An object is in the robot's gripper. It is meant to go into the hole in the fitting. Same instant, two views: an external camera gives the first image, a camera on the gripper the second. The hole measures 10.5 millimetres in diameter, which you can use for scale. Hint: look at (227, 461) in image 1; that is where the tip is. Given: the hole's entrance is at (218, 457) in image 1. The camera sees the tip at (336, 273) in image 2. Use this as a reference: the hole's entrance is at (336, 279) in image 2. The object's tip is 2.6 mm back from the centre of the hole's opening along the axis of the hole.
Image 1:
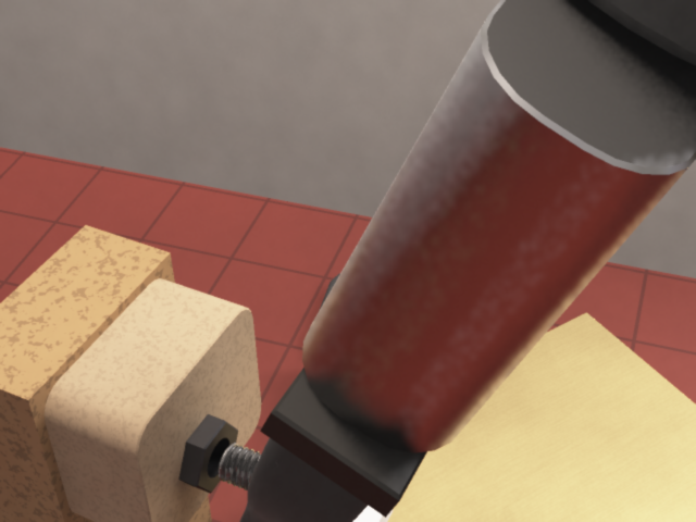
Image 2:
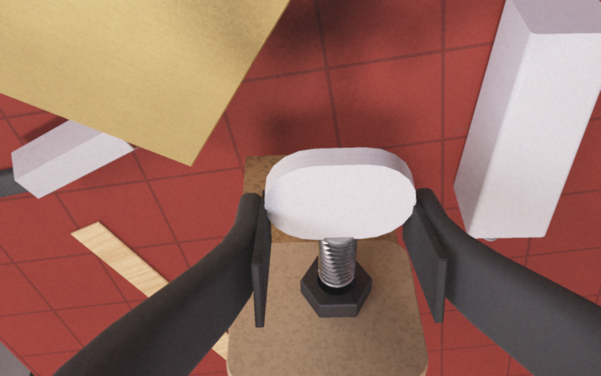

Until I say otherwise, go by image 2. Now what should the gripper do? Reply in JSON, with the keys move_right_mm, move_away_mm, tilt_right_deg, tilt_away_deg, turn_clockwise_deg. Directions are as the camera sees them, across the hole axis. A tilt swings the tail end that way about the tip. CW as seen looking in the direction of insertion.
{"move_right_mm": 0.0, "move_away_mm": 0.0, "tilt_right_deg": 0, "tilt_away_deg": 0, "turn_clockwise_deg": 0}
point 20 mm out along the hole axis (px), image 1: (289, 486)
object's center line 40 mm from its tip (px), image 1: (374, 519)
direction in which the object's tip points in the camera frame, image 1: [-0.90, -0.28, 0.35]
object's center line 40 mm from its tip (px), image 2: (340, 163)
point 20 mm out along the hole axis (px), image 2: (338, 230)
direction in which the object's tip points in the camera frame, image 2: [0.02, 0.71, 0.70]
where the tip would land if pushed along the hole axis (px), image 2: (336, 279)
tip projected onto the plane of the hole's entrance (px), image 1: (218, 457)
